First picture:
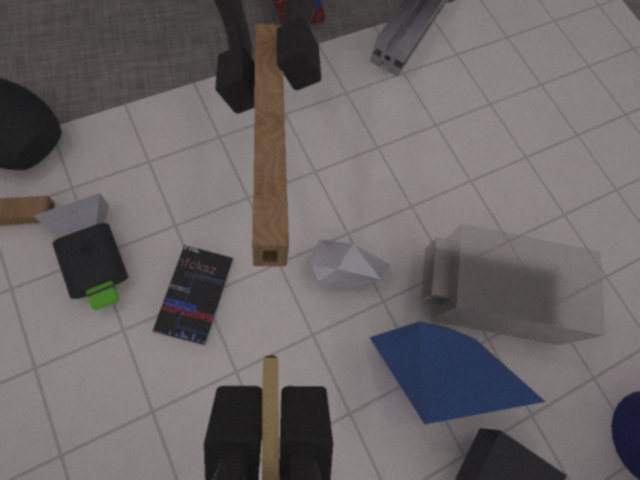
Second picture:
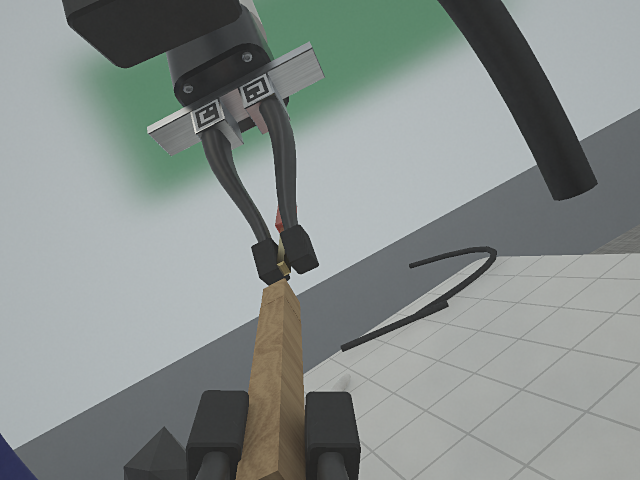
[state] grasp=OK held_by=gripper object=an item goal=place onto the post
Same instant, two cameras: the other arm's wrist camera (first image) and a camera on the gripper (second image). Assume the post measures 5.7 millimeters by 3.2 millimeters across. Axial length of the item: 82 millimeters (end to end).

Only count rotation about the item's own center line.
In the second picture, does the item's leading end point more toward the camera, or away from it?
Away

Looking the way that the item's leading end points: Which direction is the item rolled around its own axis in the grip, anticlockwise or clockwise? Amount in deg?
31° anticlockwise

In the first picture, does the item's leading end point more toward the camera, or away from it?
Toward

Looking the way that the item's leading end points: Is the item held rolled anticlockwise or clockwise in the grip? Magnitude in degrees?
31° anticlockwise

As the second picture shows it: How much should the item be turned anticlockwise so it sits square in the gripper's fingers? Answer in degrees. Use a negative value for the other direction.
-31
